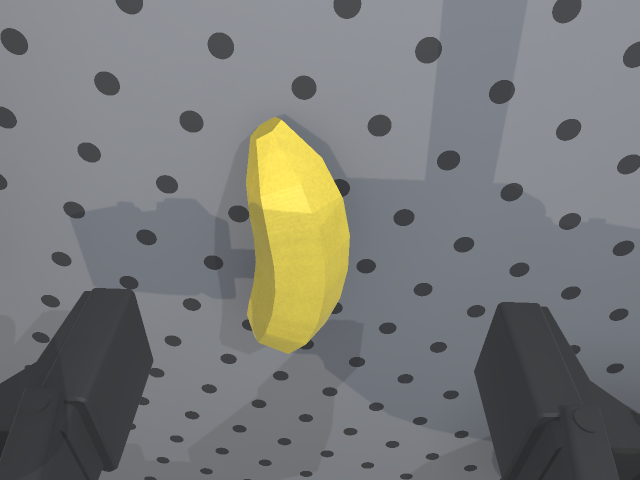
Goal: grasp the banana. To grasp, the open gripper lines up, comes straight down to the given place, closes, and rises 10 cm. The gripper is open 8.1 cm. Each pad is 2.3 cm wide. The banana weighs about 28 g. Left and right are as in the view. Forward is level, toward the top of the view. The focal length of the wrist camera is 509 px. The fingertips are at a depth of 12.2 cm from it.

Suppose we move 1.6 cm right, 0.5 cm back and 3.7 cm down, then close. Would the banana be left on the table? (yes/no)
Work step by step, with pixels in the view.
Open fingertips: [236, 246] and [505, 255]
Their height above the table: 0.7 cm
Way in: clear.
The fingers overlap it by 1.7 cm from their tips.
Width at the pads: 2.8 cm
Once gripped, the pads press on it head-on.
Weight: about 28 g
Center of mass: [293, 262], 0.3 cm horizontally from the middle of where it's gripped
The pads can hold that.
Answer: no
